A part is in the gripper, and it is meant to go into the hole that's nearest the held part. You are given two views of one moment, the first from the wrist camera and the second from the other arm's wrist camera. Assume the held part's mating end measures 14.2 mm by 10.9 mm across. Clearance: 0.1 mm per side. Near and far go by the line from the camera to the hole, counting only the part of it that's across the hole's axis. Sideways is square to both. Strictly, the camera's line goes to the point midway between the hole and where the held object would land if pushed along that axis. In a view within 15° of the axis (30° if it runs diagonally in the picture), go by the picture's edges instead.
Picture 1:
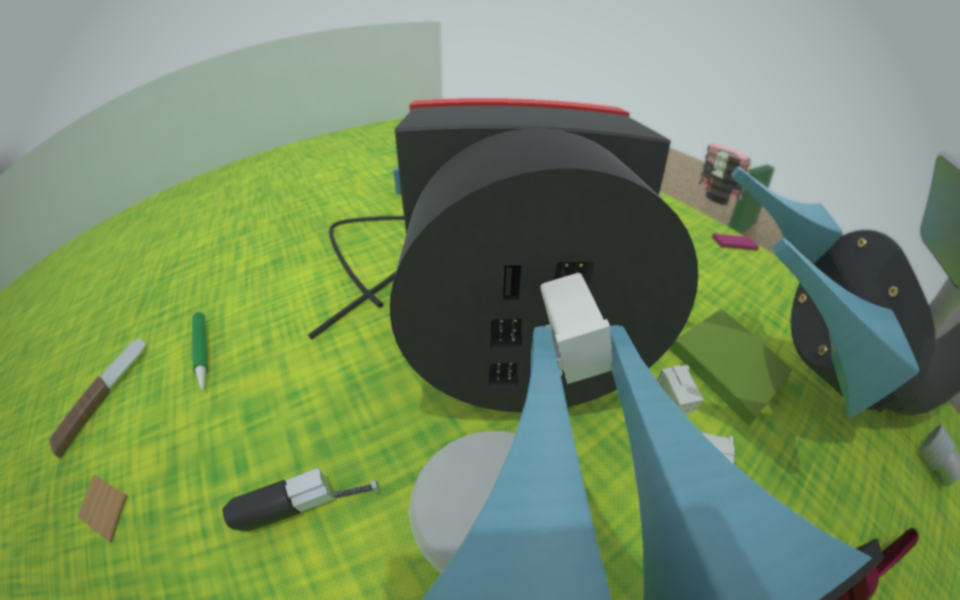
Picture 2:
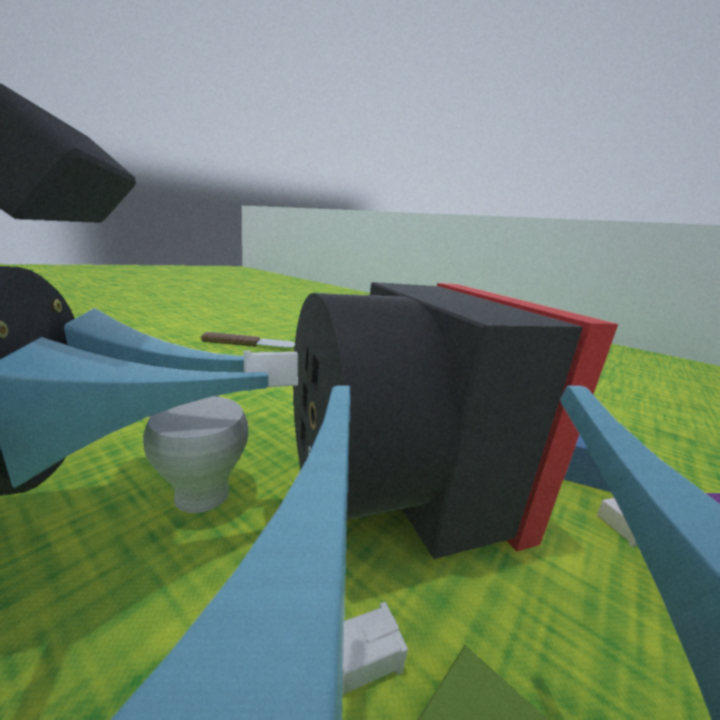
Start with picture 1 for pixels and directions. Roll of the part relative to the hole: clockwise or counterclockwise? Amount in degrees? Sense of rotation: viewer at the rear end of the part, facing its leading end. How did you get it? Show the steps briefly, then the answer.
Across its leading end, its midline runs from (544, 304) to (584, 292)
Matched to the hole, that would run from (544, 299) to (583, 297)
So it's rolled about 18° counterclockwise
So: Counterclockwise, 18°

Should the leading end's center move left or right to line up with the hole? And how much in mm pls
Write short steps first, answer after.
Leading end at (564, 298), hole at (572, 282)
Gap along the axis ≈ 7.9 mm
Pushed straight in, it lands at (558, 280)
Its miss has a component of 12.2 px left
Scale that way ≈ 3.52 px/mm
Offset = 12.2 / 3.52 = 3.5 mm
So: Right, 3.5 mm

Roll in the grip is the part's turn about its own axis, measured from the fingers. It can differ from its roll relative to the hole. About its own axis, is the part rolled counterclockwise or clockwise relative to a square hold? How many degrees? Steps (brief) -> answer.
Across its leading end, its midline runs from (544, 304) to (584, 292)
Square in the fingers, that would run from (544, 299) to (583, 297)
So it's rolled about 18° counterclockwise
So: Counterclockwise, 18°

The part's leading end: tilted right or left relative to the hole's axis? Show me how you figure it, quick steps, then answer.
Leading end at (564, 298)
20 mm back along its center line: (586, 354)
If it were straight, that would be at (582, 355)
The difference has a component of 4.3 px right
At about 4.46 px/mm, that's 4.3 / 4.46 = 1.0 mm
Its rear end leans asin(1.0 / 20) = 3° that way, so its leading end points left
So: Left

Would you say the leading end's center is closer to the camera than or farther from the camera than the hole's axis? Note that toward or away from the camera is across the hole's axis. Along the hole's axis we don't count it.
Closer

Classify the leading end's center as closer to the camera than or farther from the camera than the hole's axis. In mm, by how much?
Closer, 2.5 mm
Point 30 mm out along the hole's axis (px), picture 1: (601, 364)
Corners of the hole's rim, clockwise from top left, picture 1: (556, 261), (595, 261), (586, 301), (550, 302)
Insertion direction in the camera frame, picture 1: [-0.03, -0.64, 0.77]
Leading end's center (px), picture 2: (295, 368)
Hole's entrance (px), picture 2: (315, 373)
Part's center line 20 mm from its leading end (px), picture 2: (247, 370)
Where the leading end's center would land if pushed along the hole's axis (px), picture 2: (313, 367)
